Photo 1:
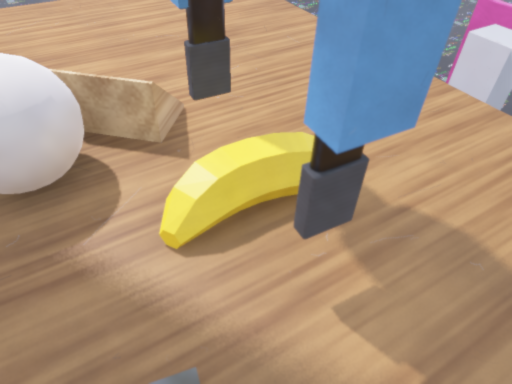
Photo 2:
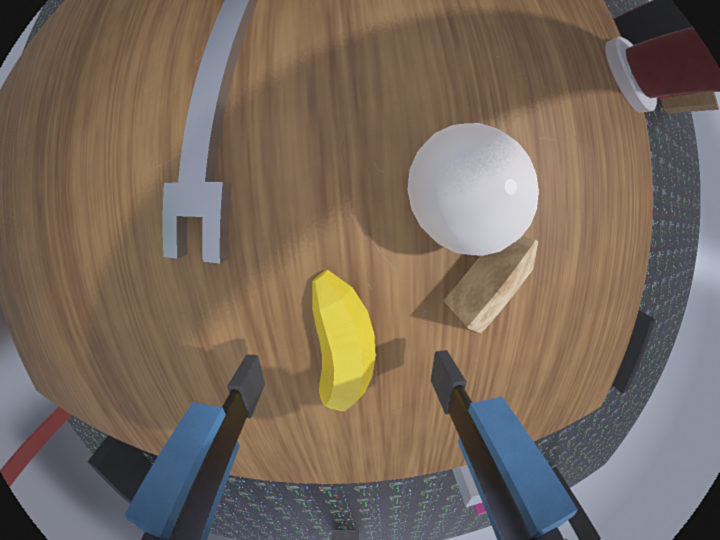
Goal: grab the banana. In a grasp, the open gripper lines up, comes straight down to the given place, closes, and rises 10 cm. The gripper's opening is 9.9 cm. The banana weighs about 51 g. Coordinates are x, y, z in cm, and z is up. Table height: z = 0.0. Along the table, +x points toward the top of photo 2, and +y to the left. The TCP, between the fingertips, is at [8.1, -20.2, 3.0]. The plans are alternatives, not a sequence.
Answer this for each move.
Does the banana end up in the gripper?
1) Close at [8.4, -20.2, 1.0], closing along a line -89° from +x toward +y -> Yes.
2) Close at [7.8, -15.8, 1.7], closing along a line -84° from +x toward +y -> No.
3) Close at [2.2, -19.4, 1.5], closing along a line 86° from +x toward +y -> No.
